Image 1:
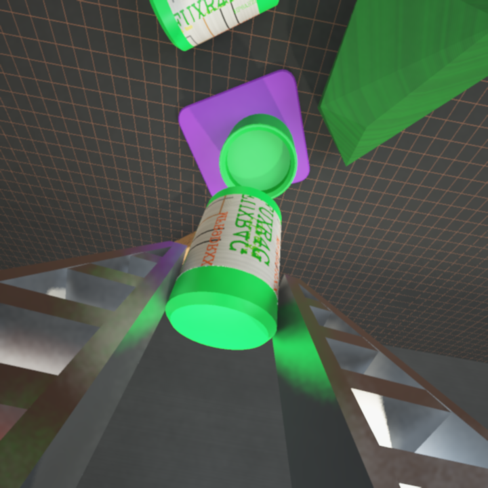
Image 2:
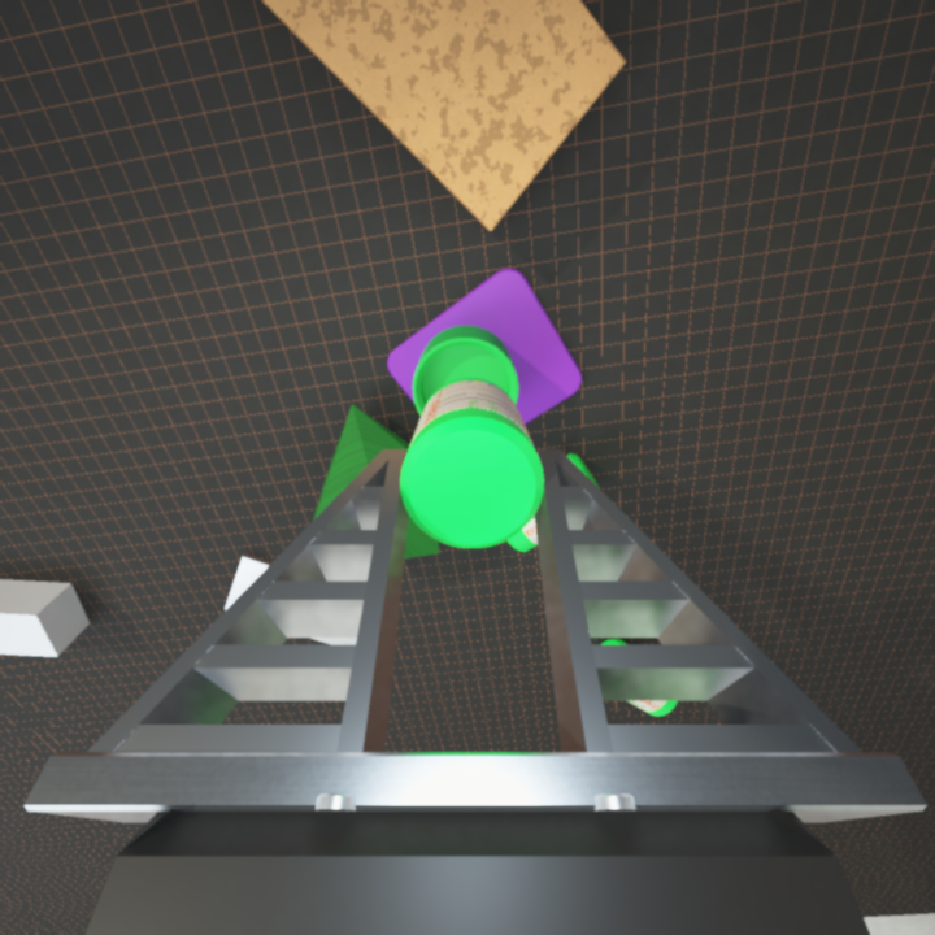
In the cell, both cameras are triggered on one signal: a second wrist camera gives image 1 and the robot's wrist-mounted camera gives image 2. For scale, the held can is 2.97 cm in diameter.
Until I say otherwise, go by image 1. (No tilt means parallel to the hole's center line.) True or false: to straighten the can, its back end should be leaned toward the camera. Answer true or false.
true
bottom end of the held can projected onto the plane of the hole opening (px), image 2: (470, 382)
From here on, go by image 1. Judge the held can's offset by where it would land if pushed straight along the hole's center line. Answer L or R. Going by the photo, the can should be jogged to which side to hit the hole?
R
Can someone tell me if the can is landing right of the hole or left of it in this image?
It's landing left of it.
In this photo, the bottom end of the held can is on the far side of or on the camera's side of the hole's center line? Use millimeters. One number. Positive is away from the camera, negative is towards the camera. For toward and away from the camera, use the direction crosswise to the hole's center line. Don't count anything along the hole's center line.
+3.5
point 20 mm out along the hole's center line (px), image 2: (465, 409)
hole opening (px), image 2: (465, 391)
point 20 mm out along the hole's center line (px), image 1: (255, 183)
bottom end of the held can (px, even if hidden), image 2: (470, 425)
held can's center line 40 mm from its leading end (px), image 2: (471, 476)
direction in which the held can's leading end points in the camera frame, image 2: [0.00, -0.37, 0.93]
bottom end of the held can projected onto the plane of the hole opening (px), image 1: (252, 172)
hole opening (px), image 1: (257, 166)
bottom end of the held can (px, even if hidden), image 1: (243, 215)
